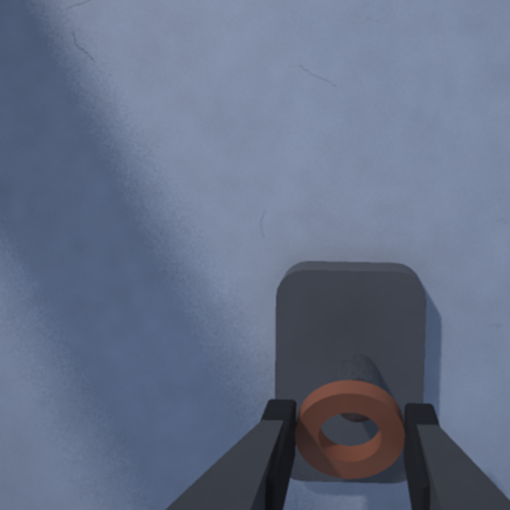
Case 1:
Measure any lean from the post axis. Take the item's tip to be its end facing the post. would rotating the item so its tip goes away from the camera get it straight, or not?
yes

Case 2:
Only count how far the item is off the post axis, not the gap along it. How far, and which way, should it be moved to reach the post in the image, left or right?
2 mm right

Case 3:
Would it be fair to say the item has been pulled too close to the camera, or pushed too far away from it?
pulled
